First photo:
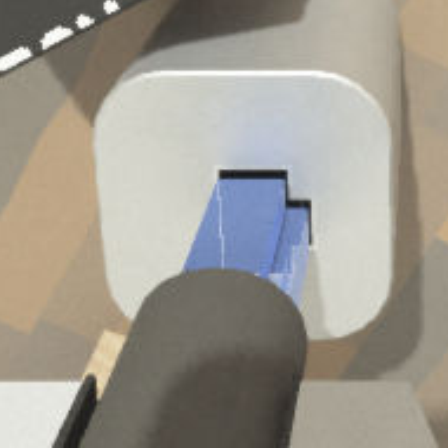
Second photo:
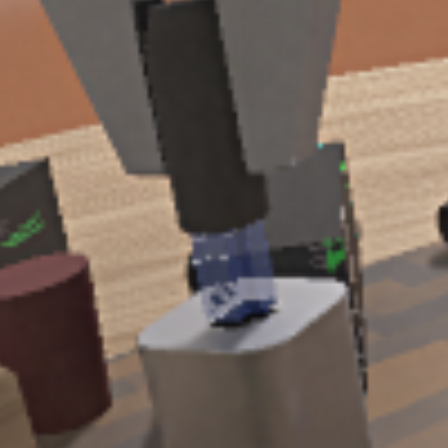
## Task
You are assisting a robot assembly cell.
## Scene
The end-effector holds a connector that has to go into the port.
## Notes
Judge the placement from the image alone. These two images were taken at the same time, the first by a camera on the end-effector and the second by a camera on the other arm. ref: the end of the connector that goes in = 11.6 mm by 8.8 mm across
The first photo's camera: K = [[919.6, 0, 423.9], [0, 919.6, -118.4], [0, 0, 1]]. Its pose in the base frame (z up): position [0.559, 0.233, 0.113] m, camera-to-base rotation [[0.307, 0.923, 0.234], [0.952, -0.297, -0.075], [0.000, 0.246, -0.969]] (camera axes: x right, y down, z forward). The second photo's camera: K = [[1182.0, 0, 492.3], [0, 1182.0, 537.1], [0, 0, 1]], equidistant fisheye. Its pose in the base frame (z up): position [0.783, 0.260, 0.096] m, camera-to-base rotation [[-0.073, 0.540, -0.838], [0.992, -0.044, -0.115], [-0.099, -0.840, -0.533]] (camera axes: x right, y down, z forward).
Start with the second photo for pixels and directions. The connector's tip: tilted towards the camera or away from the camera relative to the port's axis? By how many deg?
0 degrees
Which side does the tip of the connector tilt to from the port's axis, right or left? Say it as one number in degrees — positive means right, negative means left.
0
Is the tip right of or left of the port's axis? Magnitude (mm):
0.0 mm
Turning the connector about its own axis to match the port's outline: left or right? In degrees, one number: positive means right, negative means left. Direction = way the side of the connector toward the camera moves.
0
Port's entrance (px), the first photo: (255, 222)
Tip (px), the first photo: (254, 229)
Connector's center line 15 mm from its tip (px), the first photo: (222, 337)
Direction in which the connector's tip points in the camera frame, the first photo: [0.00, -0.25, 0.97]
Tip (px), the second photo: (242, 307)
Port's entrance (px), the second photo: (243, 314)
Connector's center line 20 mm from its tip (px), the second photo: (219, 191)
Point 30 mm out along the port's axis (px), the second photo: (209, 139)
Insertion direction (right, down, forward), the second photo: [0.10, 0.84, 0.53]
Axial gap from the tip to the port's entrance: 1.2 mm
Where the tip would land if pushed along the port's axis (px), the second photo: (243, 314)
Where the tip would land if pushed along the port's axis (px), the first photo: (256, 222)
